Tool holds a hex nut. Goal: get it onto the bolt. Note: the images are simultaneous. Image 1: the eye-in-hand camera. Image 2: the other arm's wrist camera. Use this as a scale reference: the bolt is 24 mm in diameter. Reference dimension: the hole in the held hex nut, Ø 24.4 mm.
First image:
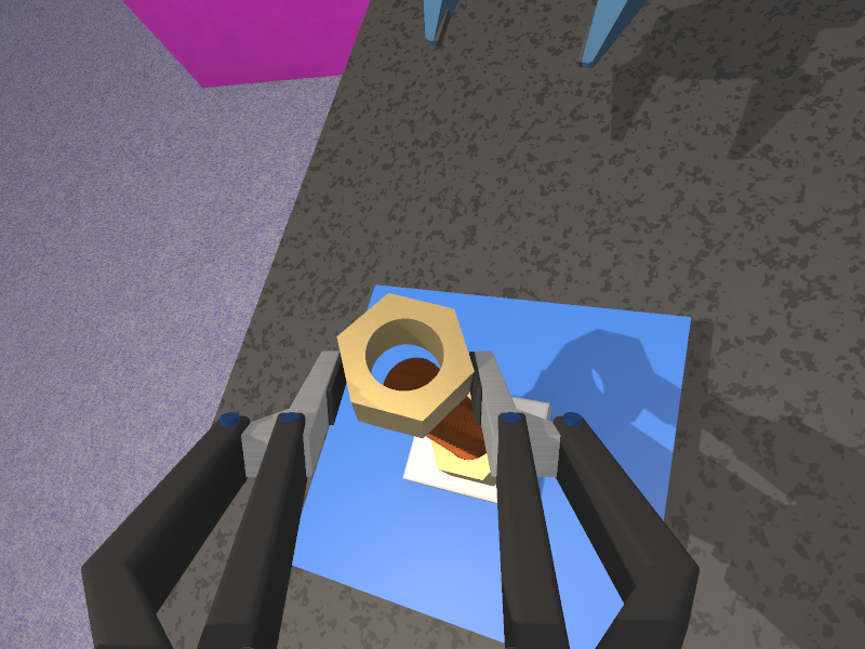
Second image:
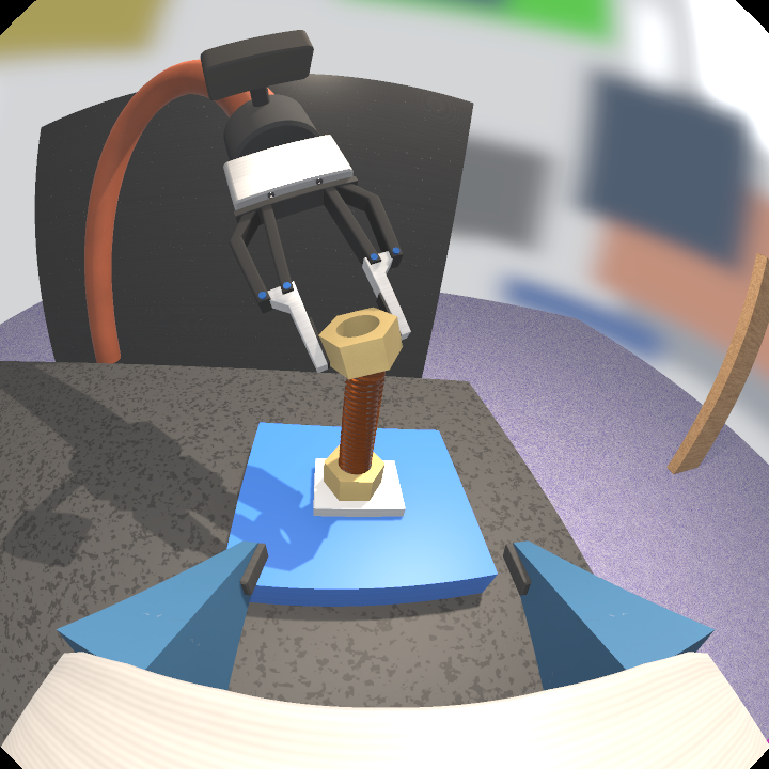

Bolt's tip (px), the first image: x=410, y=387
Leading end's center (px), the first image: x=406, y=377
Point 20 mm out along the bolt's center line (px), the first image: x=388, y=369
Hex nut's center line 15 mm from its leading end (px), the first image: x=405, y=360
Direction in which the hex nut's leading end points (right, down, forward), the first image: [0.00, 0.43, 0.90]
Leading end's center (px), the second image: x=365, y=356
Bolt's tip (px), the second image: x=366, y=369
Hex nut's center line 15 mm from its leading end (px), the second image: x=359, y=334
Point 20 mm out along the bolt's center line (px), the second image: x=370, y=338
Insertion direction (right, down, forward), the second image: [-0.14, 0.86, 0.49]
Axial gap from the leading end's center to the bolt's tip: 9 mm
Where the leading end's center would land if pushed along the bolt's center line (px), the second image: x=363, y=370
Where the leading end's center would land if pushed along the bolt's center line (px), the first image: x=416, y=385
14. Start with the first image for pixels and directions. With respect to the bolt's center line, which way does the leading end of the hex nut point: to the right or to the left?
Left
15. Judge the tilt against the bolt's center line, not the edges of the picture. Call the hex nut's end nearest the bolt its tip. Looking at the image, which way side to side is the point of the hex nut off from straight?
Left
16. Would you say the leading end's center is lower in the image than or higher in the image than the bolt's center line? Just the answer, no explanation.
Higher
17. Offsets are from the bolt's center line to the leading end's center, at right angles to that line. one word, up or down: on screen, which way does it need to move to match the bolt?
down
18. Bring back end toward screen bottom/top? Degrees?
Toward screen bottom, 1.7°
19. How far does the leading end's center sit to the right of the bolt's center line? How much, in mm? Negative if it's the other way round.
2
